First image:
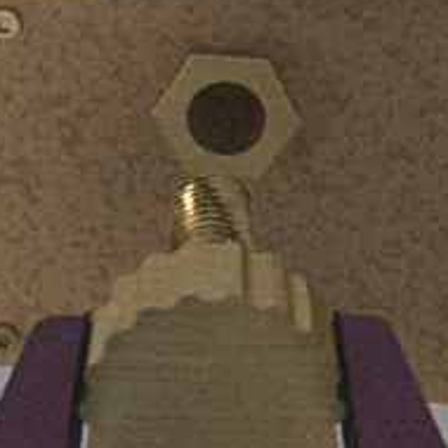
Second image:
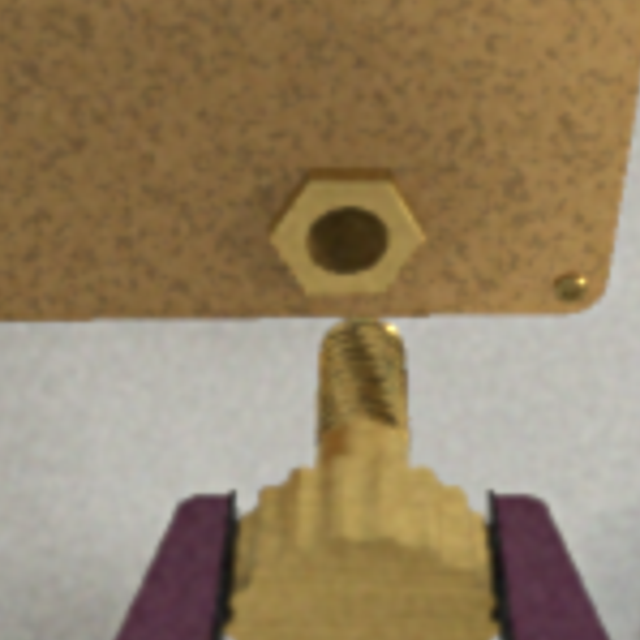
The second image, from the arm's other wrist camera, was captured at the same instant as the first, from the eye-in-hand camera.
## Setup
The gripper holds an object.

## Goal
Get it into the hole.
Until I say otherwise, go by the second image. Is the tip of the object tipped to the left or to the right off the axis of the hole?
Right

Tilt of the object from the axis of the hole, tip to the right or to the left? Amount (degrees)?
4.2 degrees right

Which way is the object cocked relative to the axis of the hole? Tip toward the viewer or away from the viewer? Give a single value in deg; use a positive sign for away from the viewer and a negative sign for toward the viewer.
+0.6

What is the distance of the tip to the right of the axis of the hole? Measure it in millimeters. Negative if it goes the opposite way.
+0.4

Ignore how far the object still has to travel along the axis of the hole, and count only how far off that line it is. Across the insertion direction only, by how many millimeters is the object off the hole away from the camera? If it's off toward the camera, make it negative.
-1.5 mm

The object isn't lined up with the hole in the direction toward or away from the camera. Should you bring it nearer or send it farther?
Farther
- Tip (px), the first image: (212, 208)
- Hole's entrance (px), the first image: (226, 118)
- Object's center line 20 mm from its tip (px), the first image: (212, 304)
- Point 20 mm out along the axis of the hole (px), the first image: (215, 189)
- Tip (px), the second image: (362, 348)
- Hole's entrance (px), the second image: (347, 241)
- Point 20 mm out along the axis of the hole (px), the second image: (358, 347)
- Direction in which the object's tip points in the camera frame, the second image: [0.00, -0.47, 0.88]
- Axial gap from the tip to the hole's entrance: 21.9 mm
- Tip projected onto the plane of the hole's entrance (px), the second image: (349, 231)
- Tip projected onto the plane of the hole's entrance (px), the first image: (224, 128)
